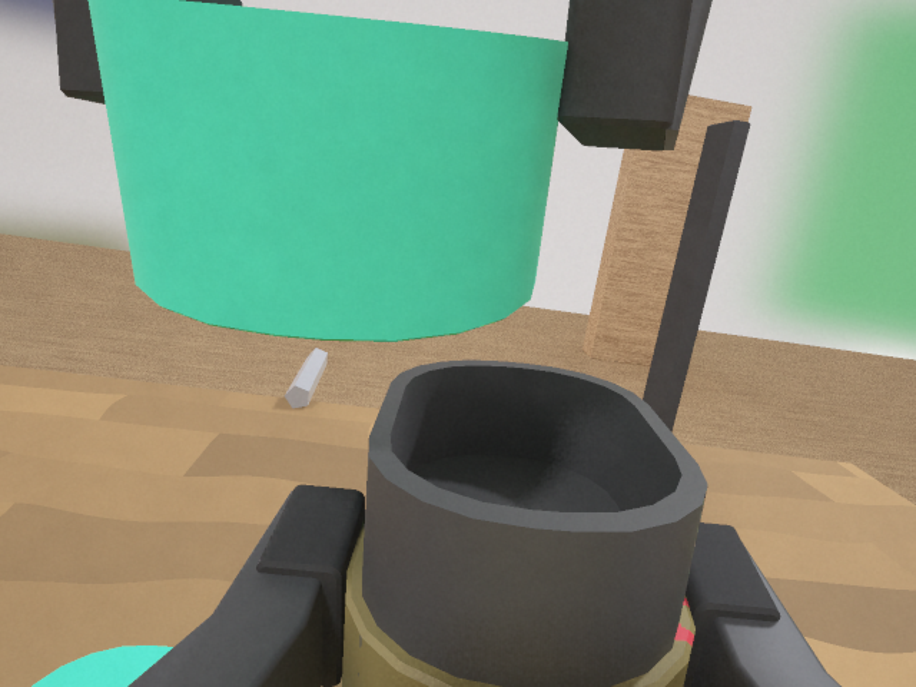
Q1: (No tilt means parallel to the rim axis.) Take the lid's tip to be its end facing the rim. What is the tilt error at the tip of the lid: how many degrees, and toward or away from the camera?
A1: 11.7° away from the camera
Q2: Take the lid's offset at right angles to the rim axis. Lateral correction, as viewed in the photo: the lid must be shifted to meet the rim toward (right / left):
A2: Right
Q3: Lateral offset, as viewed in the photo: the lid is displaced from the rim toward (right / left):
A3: Left
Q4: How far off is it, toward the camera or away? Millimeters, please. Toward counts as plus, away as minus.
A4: -1.4 mm
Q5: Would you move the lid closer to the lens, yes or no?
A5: Yes
